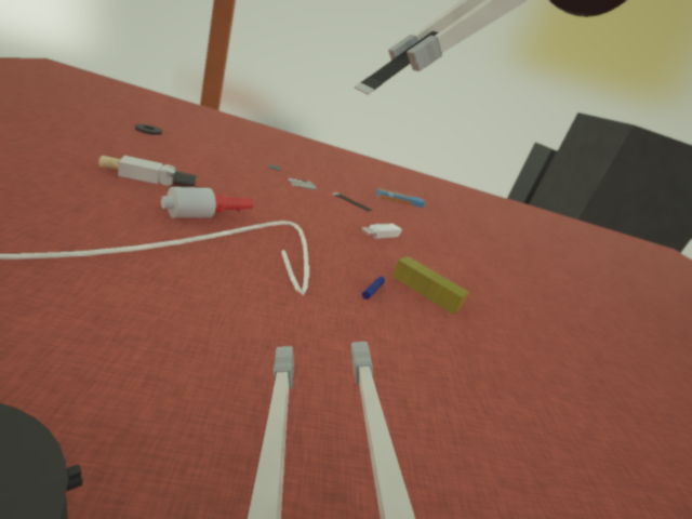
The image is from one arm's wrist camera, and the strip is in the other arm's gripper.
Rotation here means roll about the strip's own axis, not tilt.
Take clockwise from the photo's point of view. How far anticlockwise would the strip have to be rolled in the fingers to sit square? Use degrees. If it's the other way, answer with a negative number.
11
